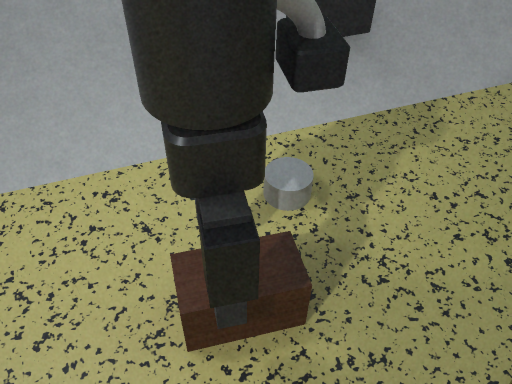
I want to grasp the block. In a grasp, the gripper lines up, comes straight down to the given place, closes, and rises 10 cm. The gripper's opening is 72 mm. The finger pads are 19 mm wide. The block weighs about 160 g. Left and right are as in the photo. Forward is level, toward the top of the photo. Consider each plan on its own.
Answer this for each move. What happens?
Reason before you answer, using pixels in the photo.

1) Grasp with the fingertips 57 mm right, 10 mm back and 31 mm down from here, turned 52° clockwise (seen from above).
Open fingertips: [266, 335] and [322, 270]
Their height above the table: 26 mm
Way in: clear.
The fingers overlap it by 29 mm from their tips.
They meet a corner or a slope.
That's too steep for friction to hold.
Answer: It slips out as the fingers close.

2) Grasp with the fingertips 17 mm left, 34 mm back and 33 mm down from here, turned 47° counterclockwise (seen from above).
Open fingertips: [156, 308] and [238, 355]
Their height above the table: 24 mm
Way in: clear.
The fingers overlap it by 32 mm from their tips.
They meet a corner or a slope.
That's too steep for friction to hold.
Answer: It slips out as the fingers close.

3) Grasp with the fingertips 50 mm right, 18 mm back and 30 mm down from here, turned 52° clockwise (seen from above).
Open fingertips: [257, 345] and [315, 279]
Their height above the table: 26 mm
Way in: clear.
The fingers overlap it by 29 mm from their tips.
They meet a corner or a slope.
That's too steep for friction to hold.
Answer: It slips out as the fingers close.

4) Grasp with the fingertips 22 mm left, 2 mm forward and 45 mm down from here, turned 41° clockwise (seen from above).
Open fingertips: [167, 334] and [218, 264]
Their height above the table: 12 mm
Way in: clear.
The fingers overlap it by 43 mm from their tips.
They meet a corner or a slope.
That's too steep for friction to hold.
Answer: It slips out as the fingers close.
